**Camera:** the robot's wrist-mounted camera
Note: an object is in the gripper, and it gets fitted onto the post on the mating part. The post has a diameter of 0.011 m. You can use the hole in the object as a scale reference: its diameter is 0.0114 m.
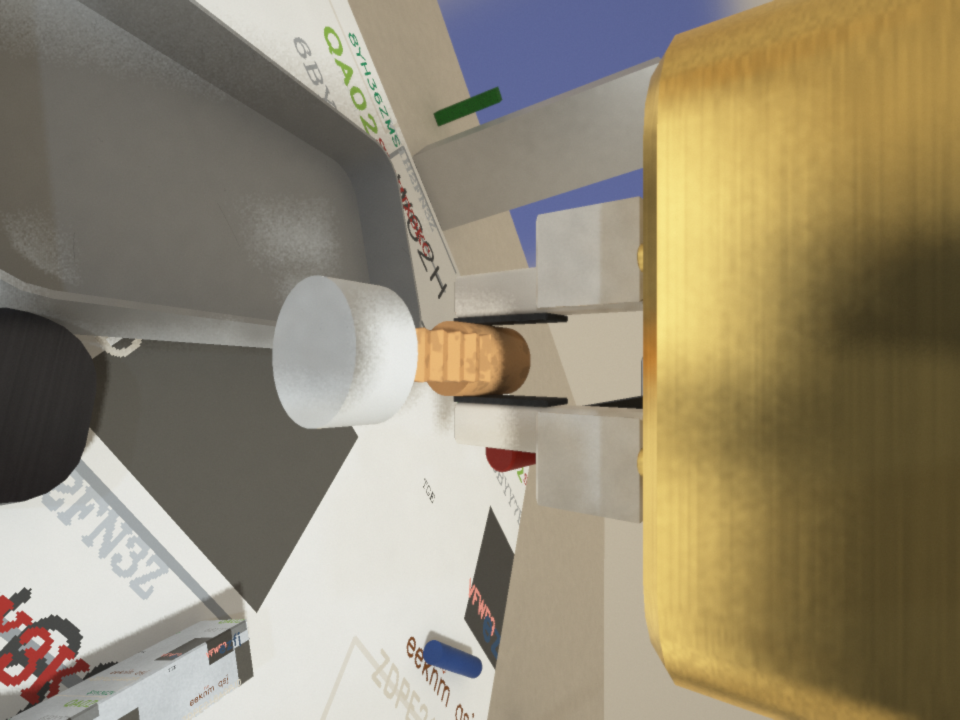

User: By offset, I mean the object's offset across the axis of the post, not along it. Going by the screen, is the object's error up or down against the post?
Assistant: The error is up on the screen.
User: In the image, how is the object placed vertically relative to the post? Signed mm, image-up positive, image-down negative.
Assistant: +24.8 mm
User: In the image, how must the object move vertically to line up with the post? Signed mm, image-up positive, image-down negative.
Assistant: -24.8 mm
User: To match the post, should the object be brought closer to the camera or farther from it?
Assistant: Farther
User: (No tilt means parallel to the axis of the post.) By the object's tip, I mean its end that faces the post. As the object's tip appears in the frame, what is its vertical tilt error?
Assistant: Tip tilted down
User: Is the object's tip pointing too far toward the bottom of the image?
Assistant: Yes
